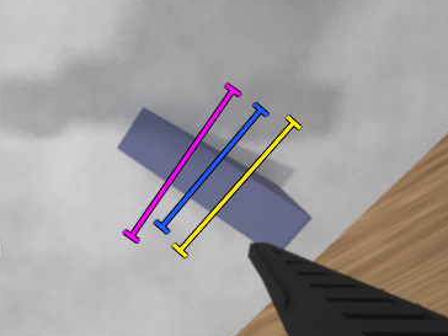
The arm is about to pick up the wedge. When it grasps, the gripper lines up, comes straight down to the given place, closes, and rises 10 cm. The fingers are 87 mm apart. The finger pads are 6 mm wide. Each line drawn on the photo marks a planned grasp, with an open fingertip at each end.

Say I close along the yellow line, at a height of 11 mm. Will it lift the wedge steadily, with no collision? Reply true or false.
true
